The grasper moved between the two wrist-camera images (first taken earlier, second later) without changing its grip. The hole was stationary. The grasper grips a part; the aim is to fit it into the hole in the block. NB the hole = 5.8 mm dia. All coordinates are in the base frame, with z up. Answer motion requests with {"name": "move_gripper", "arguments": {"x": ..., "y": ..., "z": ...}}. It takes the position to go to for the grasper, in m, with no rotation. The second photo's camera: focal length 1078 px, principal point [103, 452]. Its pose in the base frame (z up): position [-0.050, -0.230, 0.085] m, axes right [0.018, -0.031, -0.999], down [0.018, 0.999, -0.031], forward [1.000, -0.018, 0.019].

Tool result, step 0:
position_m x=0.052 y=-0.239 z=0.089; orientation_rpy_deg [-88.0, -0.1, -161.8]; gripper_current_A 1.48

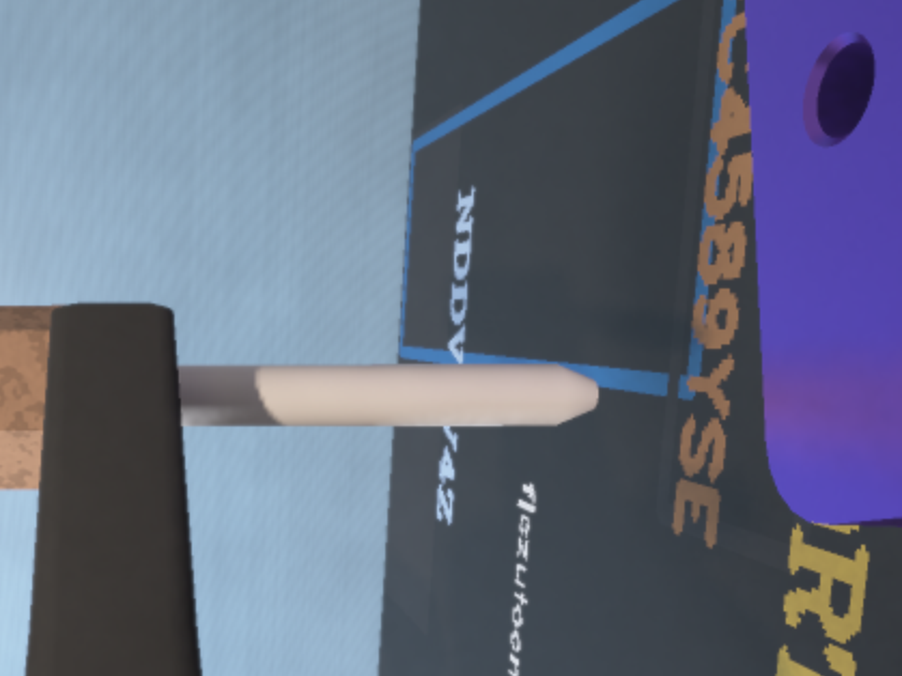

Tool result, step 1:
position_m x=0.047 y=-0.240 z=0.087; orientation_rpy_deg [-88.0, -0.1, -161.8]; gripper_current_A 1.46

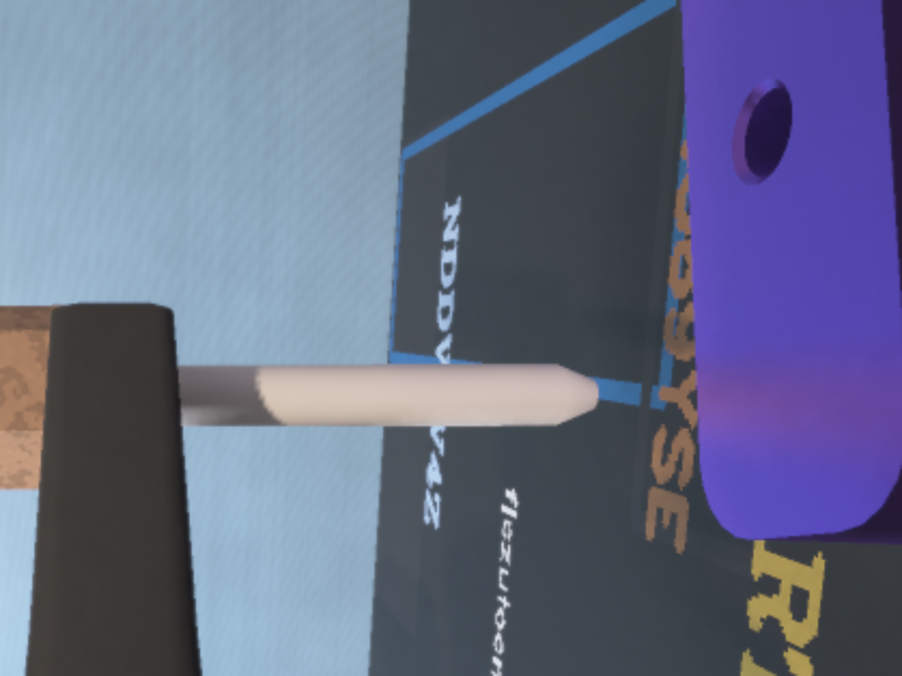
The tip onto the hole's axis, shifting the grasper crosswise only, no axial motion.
{"name": "move_gripper", "arguments": {"x": 0.024, "y": -0.256, "z": 0.087}}
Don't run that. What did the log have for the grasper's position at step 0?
x=0.052 y=-0.239 z=0.089
